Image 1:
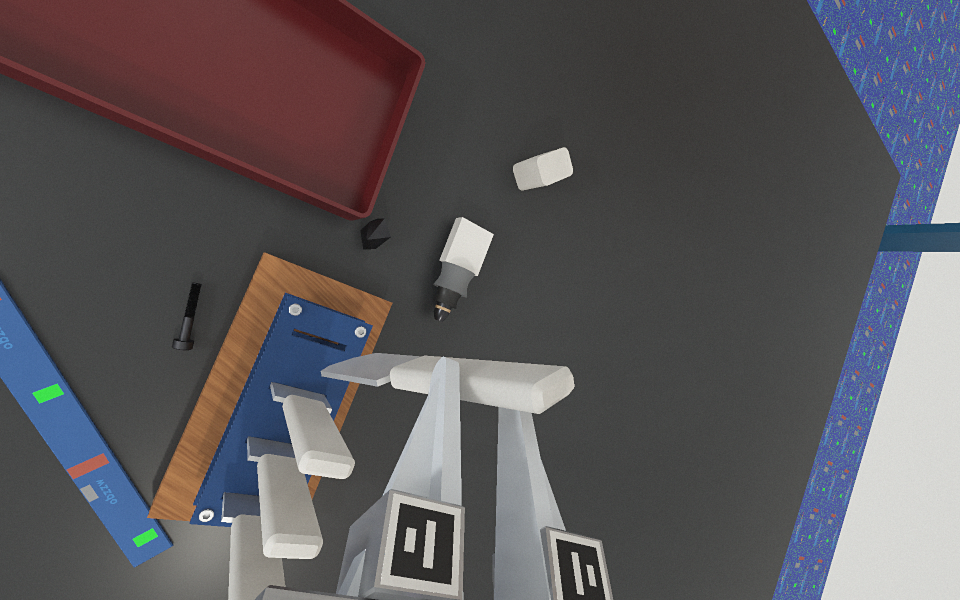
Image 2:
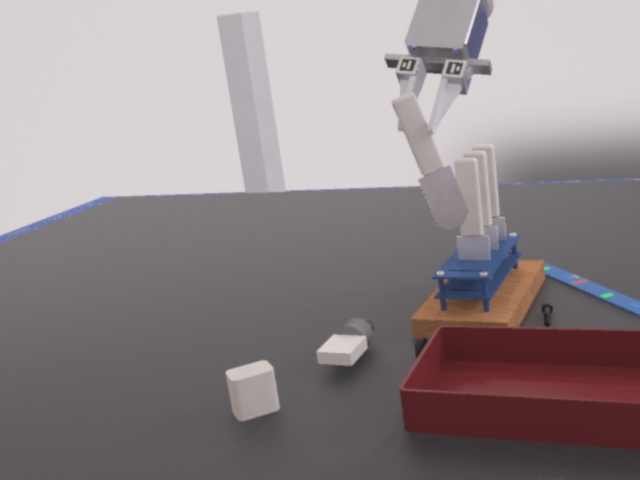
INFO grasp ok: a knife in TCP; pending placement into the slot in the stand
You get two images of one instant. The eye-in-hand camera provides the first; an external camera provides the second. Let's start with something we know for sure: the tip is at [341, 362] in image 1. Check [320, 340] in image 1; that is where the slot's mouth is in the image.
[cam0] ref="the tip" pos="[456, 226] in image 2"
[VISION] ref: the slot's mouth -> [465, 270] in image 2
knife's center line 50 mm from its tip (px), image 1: [405, 370]
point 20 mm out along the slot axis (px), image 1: [327, 348]
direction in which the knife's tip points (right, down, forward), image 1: [-0.72, 0.05, 0.69]
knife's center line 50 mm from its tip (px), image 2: [434, 173]
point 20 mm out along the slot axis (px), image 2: [463, 247]
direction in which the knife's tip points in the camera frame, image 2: [0.41, 0.84, 0.35]
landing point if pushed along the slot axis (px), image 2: [460, 269]
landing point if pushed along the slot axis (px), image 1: [327, 346]
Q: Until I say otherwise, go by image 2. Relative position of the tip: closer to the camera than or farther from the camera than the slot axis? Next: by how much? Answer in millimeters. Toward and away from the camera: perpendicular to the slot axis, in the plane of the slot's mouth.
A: farther, 3.2 mm
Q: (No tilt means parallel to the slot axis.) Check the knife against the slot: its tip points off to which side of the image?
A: Right
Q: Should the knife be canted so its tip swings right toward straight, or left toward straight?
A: Left
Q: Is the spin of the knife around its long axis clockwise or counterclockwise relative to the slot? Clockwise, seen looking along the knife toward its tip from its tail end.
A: counterclockwise
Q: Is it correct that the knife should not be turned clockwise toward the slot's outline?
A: No
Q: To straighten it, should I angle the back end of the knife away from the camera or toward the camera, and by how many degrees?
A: Away from the camera, 10 degrees
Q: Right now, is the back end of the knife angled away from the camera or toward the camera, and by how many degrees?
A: Toward the camera, 10 degrees
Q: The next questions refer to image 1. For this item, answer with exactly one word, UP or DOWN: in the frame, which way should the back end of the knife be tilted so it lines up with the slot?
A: DOWN
